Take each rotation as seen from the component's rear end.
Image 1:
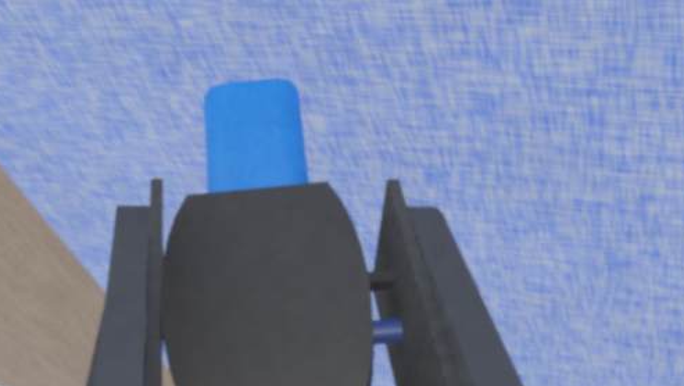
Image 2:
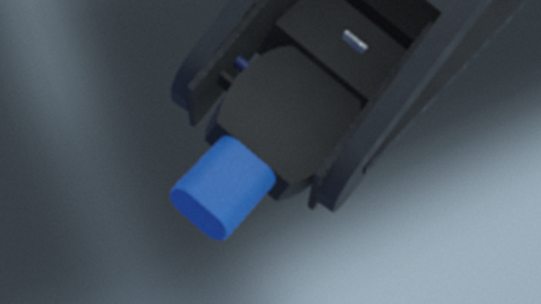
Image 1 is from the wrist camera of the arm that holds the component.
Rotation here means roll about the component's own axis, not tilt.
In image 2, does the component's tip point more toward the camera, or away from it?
toward

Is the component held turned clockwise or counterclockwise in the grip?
counterclockwise

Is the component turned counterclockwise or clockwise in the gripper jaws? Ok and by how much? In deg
counterclockwise, 10°
